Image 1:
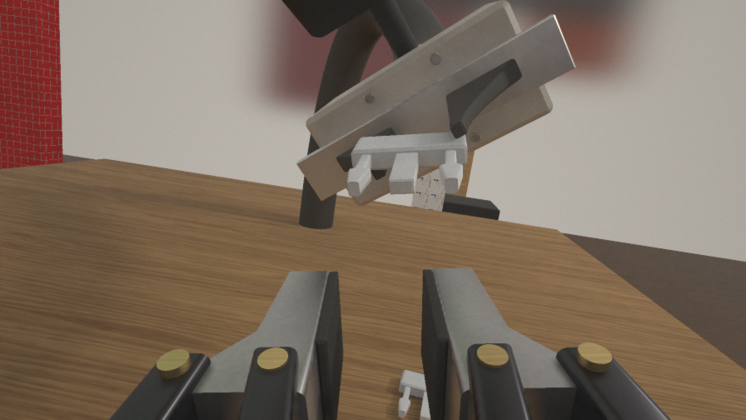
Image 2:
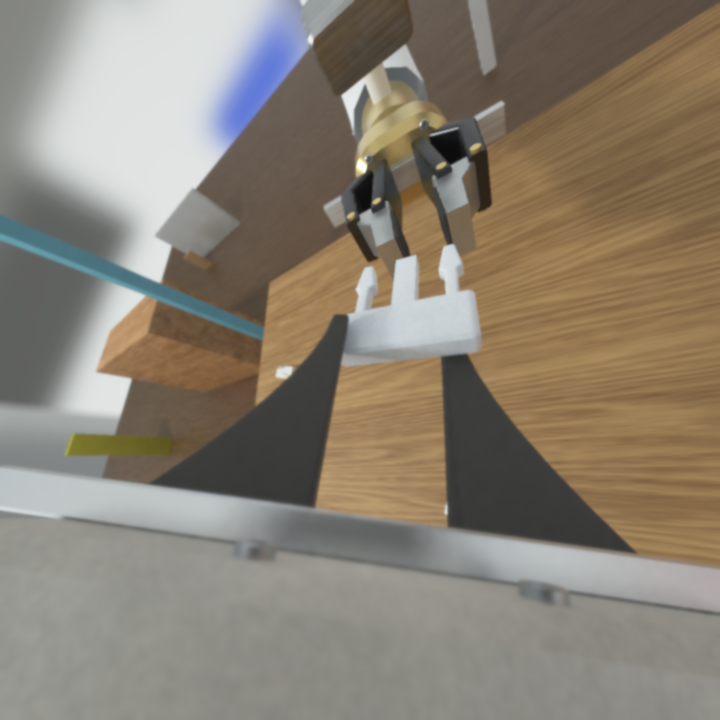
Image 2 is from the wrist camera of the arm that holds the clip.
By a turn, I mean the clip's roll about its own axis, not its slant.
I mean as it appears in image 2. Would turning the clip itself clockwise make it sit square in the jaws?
yes
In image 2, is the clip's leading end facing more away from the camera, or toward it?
away
